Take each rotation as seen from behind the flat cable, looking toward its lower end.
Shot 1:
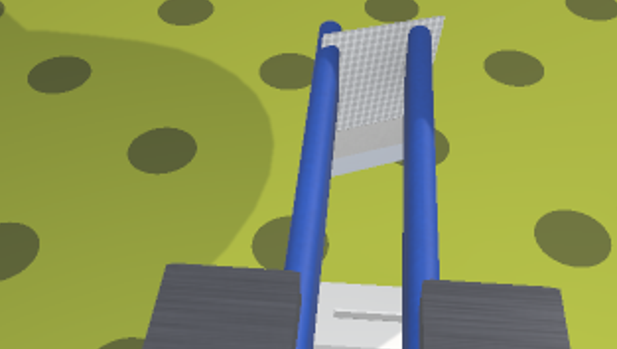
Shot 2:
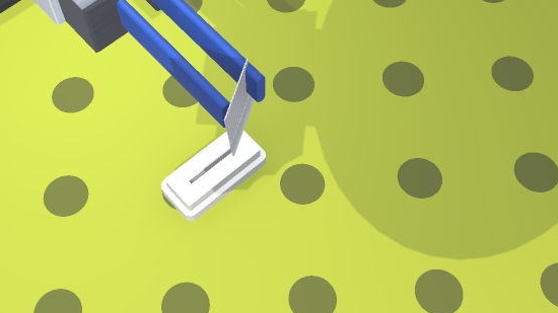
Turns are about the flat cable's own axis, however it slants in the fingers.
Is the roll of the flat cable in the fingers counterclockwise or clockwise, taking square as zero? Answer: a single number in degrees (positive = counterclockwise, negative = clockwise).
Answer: +30
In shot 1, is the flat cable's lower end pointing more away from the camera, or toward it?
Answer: Away
